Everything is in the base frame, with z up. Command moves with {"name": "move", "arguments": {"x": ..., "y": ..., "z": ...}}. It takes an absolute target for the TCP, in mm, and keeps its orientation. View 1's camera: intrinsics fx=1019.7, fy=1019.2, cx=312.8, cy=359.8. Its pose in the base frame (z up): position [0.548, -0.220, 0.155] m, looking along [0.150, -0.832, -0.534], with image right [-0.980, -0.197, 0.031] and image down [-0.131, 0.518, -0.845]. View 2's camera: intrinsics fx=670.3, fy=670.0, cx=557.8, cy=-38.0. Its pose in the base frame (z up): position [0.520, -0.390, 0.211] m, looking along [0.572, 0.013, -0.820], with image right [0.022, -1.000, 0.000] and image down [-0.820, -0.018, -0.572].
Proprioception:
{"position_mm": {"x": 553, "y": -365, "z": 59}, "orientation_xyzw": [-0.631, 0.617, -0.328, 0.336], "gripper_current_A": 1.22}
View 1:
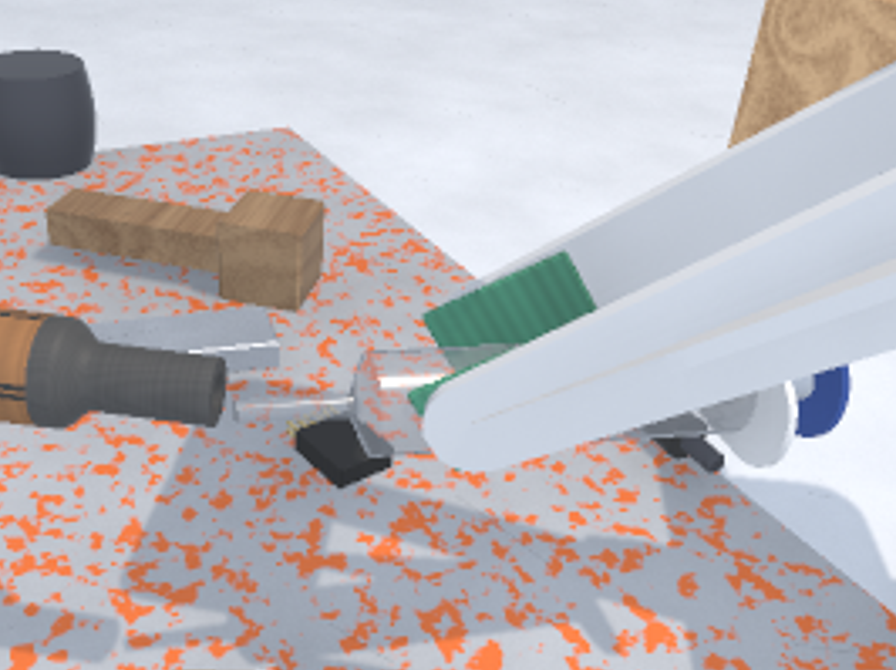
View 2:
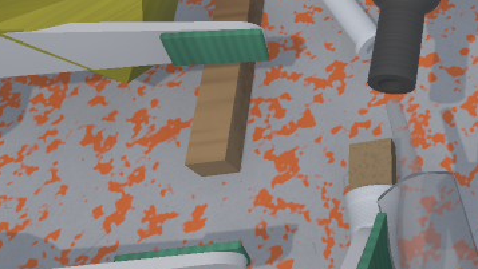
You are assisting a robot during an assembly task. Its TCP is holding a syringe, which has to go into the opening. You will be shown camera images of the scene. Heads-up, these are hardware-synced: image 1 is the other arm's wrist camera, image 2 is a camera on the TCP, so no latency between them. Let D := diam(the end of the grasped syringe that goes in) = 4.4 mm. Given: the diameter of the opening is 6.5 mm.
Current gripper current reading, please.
1.22 A
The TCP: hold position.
{"name": "move", "arguments": {"x": 553, "y": -365, "z": 59}}
